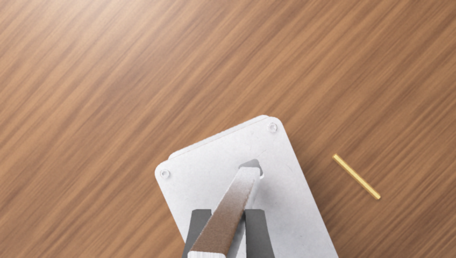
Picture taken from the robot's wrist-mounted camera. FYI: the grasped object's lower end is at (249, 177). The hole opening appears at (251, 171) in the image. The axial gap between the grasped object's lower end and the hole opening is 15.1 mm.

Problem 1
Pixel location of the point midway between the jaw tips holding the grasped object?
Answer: (228, 211)
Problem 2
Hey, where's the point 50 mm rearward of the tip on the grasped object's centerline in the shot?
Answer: (231, 216)
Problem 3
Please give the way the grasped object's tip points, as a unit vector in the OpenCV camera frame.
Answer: [0.18, -0.14, 0.97]
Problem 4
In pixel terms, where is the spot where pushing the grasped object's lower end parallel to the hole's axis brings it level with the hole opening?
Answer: (248, 171)
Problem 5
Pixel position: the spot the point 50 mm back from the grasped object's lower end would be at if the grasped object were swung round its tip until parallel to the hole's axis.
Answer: (258, 205)
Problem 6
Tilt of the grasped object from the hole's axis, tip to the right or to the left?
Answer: Right
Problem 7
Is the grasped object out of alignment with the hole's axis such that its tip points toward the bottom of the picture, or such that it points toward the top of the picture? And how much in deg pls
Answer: Up, 5°
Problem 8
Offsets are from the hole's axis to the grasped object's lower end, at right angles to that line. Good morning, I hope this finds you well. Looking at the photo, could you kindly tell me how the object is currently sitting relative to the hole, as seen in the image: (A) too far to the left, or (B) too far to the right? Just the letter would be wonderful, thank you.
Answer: A
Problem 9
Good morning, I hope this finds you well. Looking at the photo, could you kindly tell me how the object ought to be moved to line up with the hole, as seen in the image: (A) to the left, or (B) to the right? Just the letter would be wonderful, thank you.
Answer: B
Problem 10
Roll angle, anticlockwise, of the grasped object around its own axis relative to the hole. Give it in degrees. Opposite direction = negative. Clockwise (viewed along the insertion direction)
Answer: -23
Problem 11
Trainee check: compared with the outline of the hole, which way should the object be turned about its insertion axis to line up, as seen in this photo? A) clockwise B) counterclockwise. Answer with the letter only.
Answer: B
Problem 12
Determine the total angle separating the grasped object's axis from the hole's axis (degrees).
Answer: 11°
